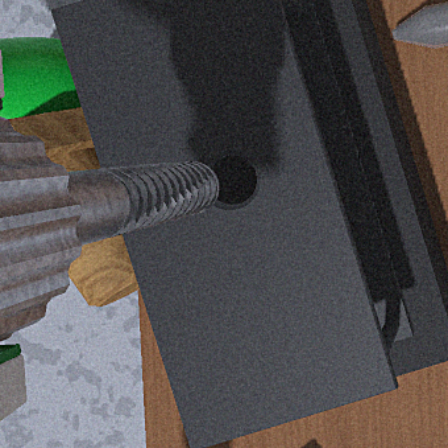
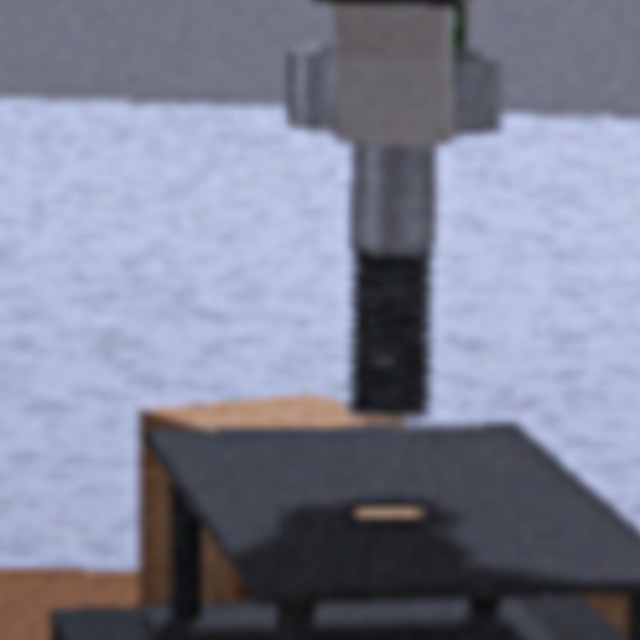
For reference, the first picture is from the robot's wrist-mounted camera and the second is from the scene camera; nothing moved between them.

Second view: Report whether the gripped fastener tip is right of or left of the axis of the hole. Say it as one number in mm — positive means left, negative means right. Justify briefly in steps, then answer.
Tip at [389, 413], hole at [387, 505]
Gap along the axis ≈ 12.7 mm
Pushed straight in, it lands at [388, 505]
Its miss has a component of 0.2 px right
Scale that way ≈ 7.41 px/mm
Offset = 0.2 / 7.41 = 0.0 mm
Answer: 0.0
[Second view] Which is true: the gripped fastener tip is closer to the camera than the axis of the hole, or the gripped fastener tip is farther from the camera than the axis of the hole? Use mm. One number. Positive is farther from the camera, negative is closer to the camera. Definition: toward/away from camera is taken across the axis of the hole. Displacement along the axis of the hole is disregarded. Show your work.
The second view: tip at [389, 413], hole at [387, 505]
The first view: tip at [194, 187], hole at [229, 180]
Let g be the gap along the axis, d the offset away from the second view's camera, and s the offset to the right in the second view
s ≈ 0.0 mm
In the second view it looks 12.5 mm out along the axis: 0.98 g + 0.19 d = 12.5
In the first view it looks 0.1 mm across the axis (down is positive): 1.0 d - 0.05 s = 0.1
Solving: g = 12.7 mm, d = 0.1 mm
Answer: +0.1
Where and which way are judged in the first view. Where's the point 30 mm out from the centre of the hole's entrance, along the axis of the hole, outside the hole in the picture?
[125, 198]
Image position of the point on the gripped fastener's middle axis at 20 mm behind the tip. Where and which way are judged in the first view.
[110, 202]
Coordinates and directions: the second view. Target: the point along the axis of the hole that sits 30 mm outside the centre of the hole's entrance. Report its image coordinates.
[390, 287]
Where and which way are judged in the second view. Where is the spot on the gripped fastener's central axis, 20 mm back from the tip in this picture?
[391, 267]
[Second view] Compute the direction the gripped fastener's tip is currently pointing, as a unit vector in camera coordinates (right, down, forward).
[-0.04, 0.99, 0.13]
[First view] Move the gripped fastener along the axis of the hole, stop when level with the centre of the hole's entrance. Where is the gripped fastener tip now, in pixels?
[229, 180]
